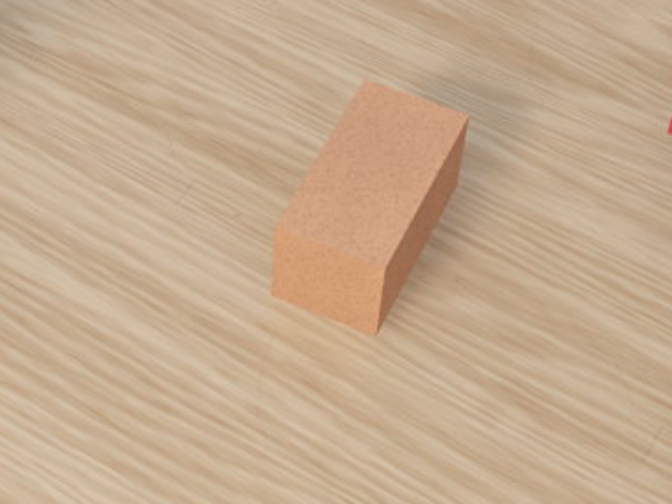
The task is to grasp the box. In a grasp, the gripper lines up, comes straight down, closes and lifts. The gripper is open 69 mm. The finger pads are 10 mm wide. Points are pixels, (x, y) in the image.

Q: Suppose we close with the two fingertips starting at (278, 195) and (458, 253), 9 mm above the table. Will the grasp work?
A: Yes
